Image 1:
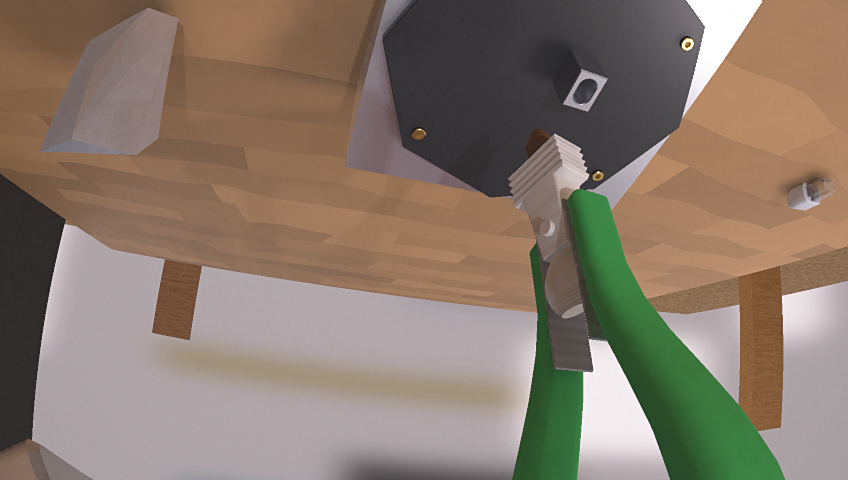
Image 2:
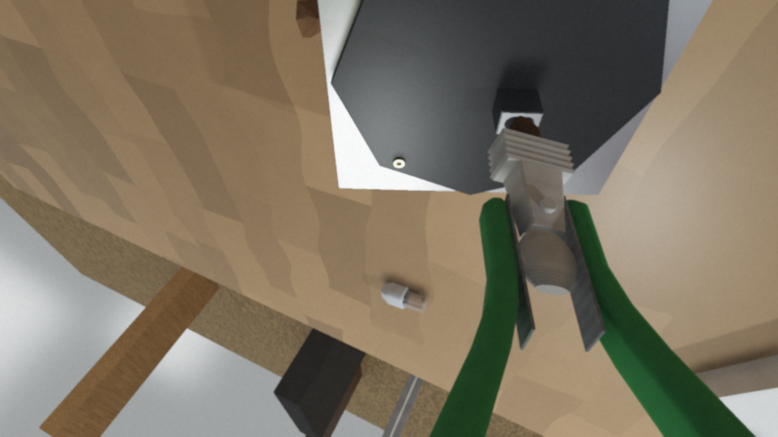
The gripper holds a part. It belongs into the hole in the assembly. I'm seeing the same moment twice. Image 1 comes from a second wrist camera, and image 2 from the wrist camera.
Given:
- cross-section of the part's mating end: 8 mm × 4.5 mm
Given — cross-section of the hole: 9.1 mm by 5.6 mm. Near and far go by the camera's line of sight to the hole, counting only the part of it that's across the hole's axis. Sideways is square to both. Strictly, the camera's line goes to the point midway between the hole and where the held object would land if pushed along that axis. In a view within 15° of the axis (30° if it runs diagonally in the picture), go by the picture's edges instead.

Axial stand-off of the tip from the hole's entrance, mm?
19 mm
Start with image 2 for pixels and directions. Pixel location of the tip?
(522, 119)
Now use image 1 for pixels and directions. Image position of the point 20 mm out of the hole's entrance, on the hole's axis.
(605, 136)
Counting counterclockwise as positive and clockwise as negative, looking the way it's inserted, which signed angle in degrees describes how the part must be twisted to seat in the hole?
15°
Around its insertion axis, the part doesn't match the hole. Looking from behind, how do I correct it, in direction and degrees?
Counter-clockwise by 15°
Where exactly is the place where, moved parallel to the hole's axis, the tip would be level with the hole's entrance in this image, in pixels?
(523, 92)
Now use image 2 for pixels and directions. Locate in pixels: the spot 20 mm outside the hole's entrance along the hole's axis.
(529, 170)
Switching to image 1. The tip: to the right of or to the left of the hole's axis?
Left
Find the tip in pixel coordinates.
(536, 133)
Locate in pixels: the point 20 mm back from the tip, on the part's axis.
(550, 192)
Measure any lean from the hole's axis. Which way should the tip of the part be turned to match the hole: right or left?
Left
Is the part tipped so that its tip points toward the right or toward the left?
Its tip points toward the right.
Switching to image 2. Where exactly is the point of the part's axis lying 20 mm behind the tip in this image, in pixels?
(532, 176)
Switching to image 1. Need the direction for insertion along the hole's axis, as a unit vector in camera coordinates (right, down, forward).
[-0.01, -0.77, 0.63]
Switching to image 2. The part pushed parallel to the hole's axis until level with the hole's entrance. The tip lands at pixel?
(512, 76)
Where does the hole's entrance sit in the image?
(519, 124)
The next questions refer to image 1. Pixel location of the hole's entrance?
(584, 92)
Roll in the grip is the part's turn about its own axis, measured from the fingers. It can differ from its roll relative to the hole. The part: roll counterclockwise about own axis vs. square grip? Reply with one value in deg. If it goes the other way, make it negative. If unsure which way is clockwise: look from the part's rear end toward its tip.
-15
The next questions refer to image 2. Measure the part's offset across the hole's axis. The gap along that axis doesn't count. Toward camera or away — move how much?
18 mm away from the camera.
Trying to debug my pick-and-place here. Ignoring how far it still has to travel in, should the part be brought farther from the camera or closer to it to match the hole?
Farther
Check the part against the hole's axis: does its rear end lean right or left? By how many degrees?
2 degrees left
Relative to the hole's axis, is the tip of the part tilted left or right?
Right
